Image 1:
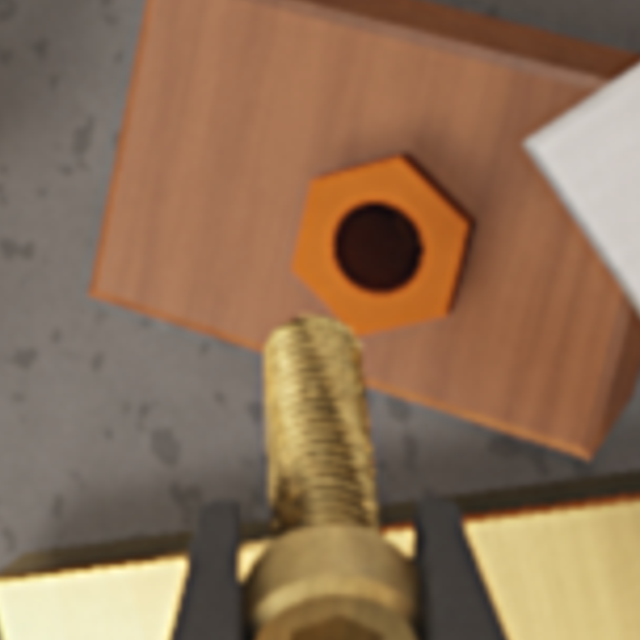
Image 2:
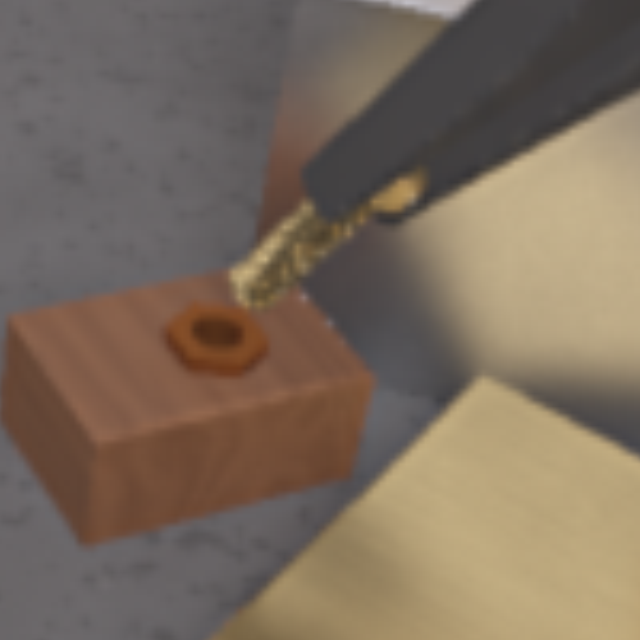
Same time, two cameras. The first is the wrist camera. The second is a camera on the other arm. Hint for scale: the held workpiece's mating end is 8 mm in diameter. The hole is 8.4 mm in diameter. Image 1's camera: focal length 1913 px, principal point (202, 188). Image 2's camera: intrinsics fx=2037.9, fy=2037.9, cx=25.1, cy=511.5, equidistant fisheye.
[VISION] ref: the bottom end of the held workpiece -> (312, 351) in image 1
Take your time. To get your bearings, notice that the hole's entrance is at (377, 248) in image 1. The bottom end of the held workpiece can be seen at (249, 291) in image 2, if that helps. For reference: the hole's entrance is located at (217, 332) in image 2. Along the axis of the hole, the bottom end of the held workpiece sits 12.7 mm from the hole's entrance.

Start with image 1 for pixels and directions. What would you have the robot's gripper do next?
Swing the held workpiece's tail end 20° left and 22° up in the image, pivoting on its tip. Shift the held workpiece 1.5 mm right and 6.4 mm up in the image. Then slide it straight in.
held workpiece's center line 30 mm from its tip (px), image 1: (332, 614)
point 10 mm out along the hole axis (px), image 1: (341, 270)
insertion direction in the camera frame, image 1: [0.38, -0.16, 0.91]
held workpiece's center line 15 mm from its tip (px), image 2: (314, 231)
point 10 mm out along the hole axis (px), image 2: (226, 281)
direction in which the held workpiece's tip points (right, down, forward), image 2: [-0.57, 0.53, 0.63]
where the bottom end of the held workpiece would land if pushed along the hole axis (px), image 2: (237, 357)
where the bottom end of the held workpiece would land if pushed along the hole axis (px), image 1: (359, 317)

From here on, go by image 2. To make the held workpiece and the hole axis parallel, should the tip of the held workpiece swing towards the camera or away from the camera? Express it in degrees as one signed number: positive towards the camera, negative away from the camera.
0

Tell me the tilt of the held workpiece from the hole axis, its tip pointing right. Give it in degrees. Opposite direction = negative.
-31

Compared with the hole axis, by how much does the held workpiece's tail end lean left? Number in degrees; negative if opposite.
-31
